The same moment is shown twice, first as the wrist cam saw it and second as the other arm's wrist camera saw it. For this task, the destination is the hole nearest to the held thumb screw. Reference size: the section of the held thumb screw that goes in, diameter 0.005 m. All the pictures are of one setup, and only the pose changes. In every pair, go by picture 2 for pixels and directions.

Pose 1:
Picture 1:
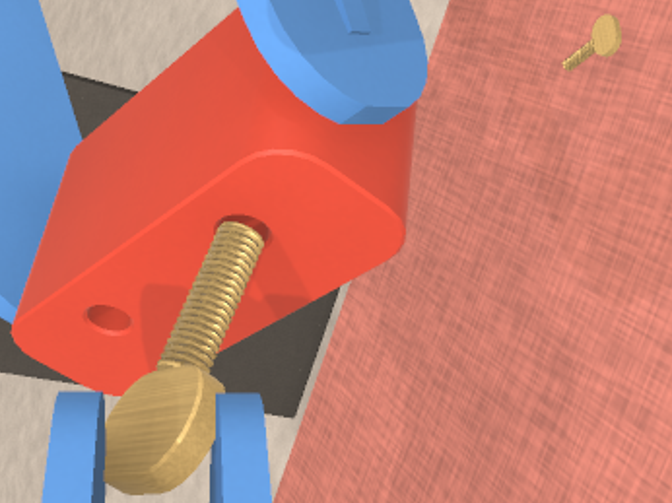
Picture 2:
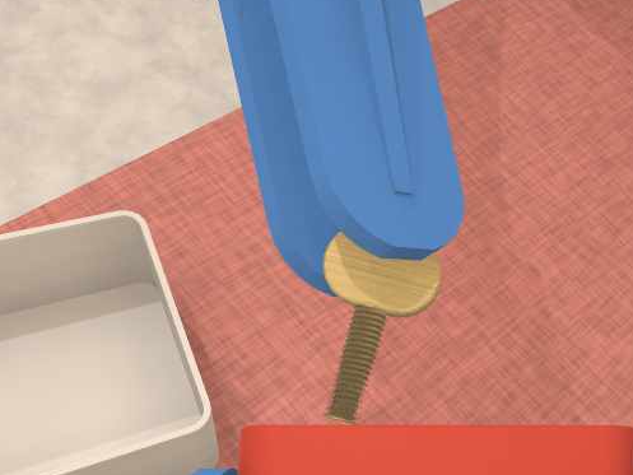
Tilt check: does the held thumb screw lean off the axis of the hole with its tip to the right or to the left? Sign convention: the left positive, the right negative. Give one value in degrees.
14

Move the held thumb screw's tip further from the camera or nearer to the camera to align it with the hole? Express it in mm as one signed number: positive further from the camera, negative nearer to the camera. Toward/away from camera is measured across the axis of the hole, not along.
1

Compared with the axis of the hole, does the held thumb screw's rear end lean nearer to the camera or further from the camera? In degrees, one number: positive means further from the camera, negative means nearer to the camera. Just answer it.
-6

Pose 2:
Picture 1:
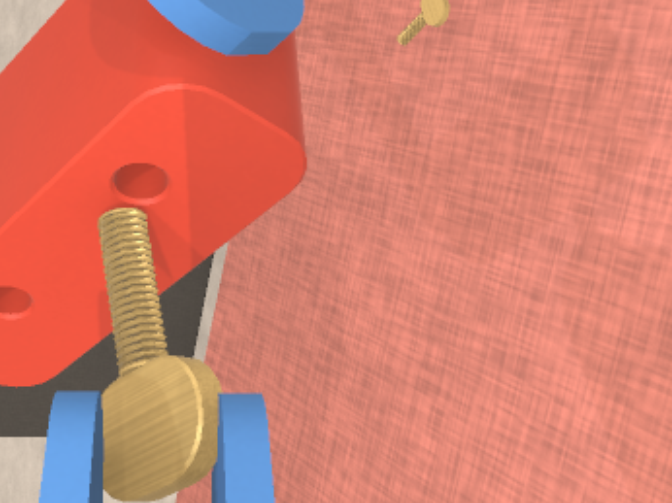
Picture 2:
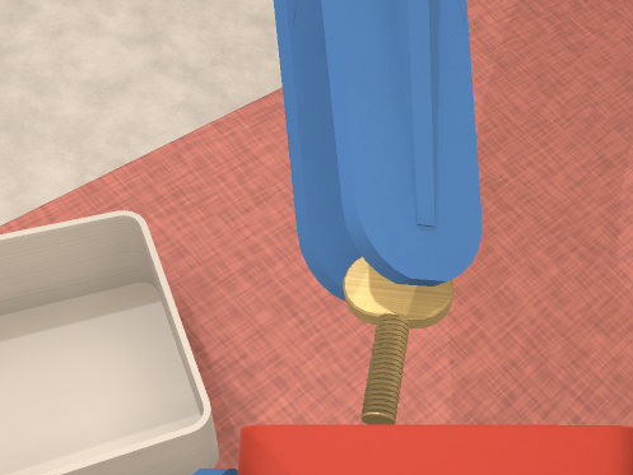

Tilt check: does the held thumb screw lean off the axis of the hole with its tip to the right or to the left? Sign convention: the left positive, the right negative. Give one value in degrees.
7

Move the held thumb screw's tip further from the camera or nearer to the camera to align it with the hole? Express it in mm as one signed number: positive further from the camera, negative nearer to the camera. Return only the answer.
0

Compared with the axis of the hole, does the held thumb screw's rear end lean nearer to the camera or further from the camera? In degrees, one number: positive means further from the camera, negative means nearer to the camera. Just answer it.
16

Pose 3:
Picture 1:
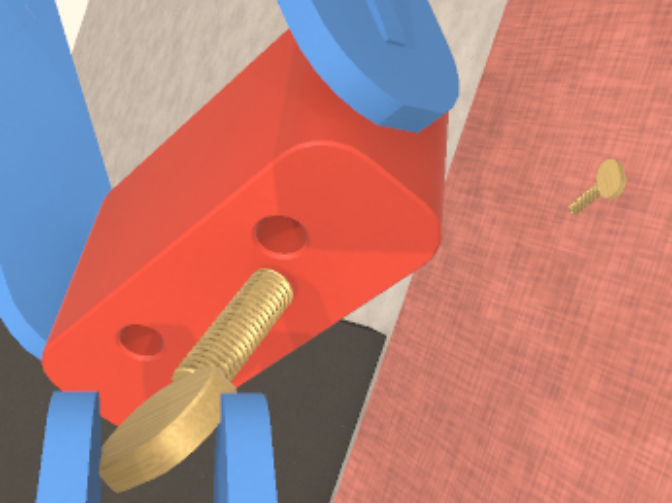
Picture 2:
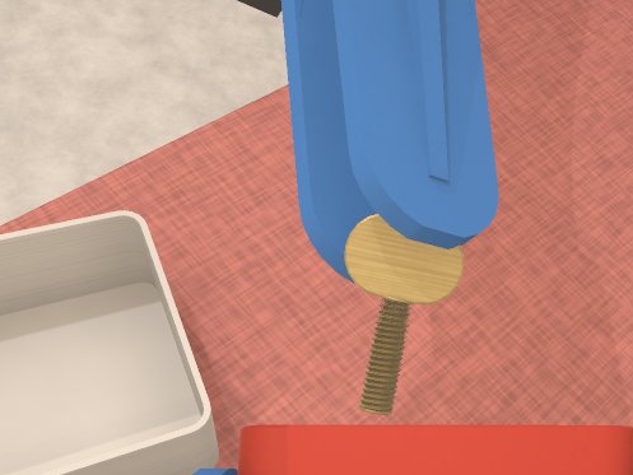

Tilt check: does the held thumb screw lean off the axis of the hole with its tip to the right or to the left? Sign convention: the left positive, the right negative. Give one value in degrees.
9

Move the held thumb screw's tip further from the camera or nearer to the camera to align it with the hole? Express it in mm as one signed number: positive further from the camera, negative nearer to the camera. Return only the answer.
-2

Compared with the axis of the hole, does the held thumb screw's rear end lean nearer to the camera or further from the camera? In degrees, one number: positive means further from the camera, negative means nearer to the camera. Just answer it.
-17
